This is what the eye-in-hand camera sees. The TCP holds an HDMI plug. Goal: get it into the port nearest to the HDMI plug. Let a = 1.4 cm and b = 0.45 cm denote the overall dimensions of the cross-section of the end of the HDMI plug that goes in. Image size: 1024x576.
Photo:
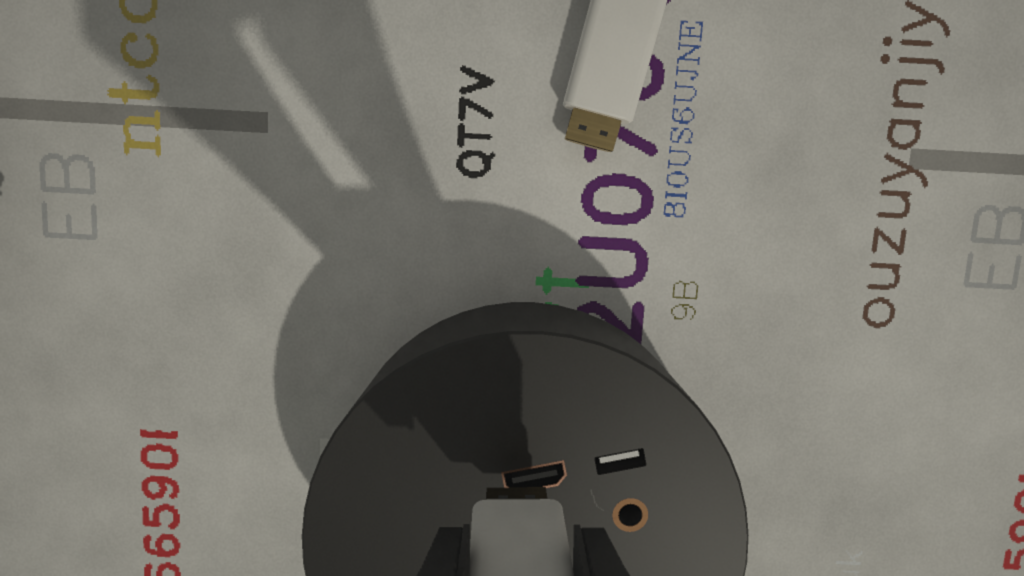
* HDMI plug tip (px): (516, 495)
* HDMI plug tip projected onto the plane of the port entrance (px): (515, 482)
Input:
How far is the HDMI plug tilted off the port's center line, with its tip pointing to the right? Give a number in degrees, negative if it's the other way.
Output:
-1
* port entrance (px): (534, 478)
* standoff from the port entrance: 7 mm
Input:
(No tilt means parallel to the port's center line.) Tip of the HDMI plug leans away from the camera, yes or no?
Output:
No
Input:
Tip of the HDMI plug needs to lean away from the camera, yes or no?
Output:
Yes
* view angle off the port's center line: 25°
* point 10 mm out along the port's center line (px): (536, 496)
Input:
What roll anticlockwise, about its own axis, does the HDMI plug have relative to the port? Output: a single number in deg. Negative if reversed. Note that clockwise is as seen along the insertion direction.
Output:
-12
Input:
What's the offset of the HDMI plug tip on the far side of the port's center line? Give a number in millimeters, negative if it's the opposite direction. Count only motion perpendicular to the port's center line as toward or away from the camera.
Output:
1
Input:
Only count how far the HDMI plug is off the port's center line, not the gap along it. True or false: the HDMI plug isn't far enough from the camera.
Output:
False
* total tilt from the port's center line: 6°
